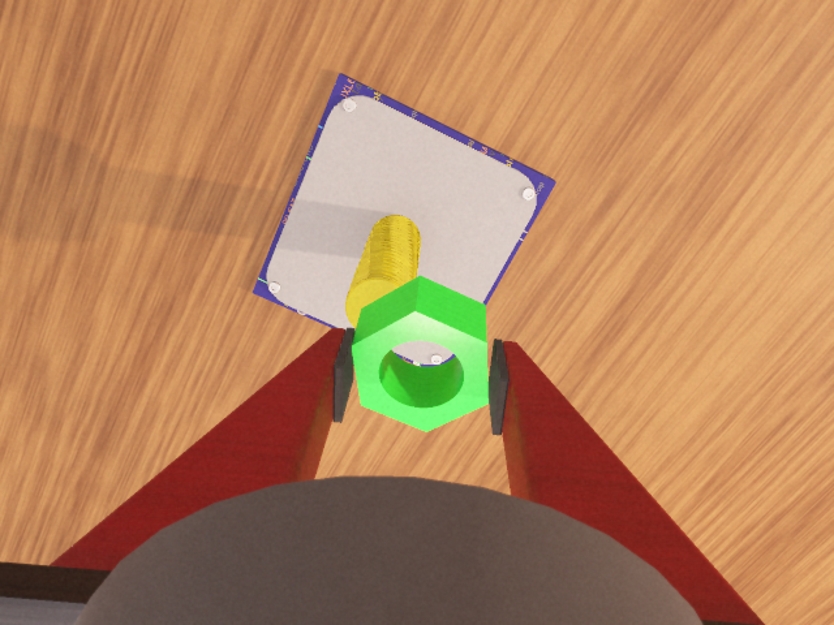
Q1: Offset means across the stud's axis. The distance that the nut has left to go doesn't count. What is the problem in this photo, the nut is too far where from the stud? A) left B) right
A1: B
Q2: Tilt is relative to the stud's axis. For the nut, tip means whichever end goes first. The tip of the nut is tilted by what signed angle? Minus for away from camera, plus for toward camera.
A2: +9.1°
